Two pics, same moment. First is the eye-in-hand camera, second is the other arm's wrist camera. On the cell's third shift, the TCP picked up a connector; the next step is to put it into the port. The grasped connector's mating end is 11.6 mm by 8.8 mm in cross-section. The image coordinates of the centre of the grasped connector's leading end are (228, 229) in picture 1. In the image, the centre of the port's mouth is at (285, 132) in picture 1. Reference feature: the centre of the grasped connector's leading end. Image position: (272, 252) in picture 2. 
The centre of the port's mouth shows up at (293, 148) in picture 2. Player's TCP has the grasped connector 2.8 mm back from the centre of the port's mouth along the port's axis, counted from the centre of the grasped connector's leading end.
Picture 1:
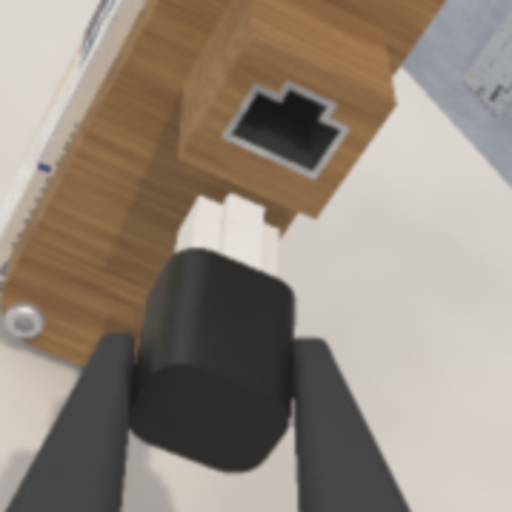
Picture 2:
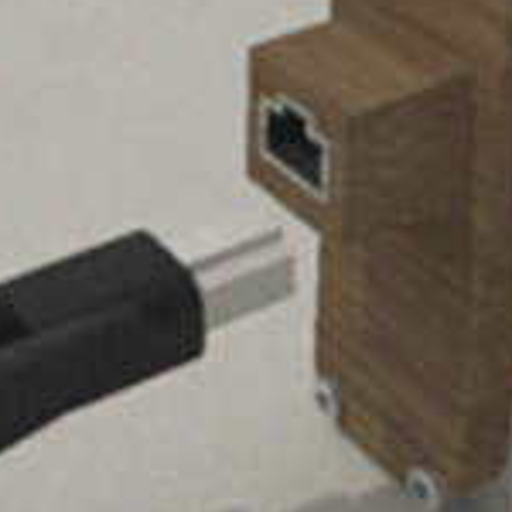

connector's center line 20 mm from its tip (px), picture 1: (218, 325)
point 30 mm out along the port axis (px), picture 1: (293, 274)
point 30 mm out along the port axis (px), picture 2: (89, 225)
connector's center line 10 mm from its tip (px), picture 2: (206, 278)
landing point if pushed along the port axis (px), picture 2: (289, 245)
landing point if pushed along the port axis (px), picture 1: (228, 217)
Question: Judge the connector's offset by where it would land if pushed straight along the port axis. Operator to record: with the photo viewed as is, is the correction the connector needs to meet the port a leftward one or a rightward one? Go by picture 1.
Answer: Rightward
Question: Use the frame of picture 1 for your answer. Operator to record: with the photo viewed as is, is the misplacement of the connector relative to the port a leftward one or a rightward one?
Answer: Leftward
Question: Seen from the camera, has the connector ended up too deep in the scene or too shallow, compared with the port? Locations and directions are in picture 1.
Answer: Too deep
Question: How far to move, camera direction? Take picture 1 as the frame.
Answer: 13.1 mm toward the camera.
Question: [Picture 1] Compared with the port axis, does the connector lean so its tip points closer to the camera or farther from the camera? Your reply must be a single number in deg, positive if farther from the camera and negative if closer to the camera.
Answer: 0
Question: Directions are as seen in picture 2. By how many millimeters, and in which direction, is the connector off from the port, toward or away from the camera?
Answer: 10.1 mm away from the camera
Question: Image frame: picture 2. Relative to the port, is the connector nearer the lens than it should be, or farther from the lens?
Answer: Farther
